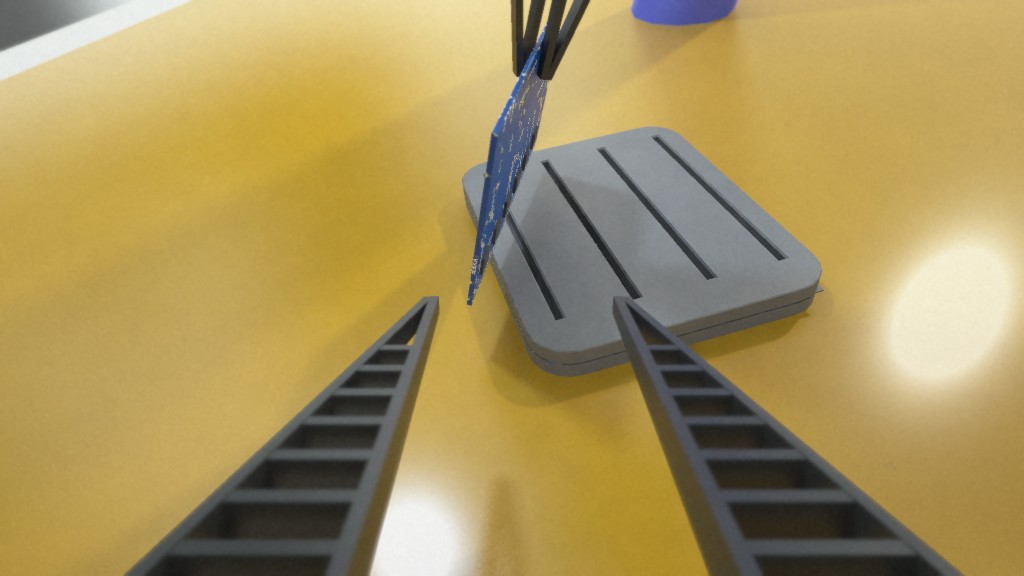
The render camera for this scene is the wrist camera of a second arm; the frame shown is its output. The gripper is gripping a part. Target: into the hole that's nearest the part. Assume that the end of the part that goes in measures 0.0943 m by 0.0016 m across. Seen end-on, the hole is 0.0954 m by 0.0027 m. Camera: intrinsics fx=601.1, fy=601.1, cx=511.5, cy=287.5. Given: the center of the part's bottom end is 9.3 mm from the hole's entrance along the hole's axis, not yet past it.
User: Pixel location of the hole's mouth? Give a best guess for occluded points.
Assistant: [517, 234]

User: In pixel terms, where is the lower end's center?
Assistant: [506, 212]

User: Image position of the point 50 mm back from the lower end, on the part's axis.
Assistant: [529, 89]

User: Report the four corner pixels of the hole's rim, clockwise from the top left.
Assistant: [484, 176], [490, 174], [562, 313], [554, 316]

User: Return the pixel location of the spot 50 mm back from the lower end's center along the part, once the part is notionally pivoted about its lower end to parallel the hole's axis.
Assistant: [490, 79]

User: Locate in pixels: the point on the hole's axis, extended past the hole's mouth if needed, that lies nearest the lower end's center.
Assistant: [515, 213]

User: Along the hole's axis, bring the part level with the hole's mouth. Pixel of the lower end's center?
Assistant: [508, 233]

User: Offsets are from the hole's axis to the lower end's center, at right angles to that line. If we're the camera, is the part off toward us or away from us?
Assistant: away from us

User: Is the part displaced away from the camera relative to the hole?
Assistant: Yes

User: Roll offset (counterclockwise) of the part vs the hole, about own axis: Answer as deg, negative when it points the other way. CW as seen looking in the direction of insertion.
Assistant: -30

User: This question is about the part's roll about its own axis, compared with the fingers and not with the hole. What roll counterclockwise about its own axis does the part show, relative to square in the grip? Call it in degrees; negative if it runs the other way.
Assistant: -28

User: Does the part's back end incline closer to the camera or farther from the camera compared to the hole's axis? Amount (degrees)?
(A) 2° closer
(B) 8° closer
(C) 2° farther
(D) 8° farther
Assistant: B

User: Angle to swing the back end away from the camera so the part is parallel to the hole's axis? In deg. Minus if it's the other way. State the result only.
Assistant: +8

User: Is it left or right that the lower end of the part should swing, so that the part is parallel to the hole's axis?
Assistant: right

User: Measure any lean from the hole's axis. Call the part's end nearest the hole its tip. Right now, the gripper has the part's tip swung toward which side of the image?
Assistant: Left
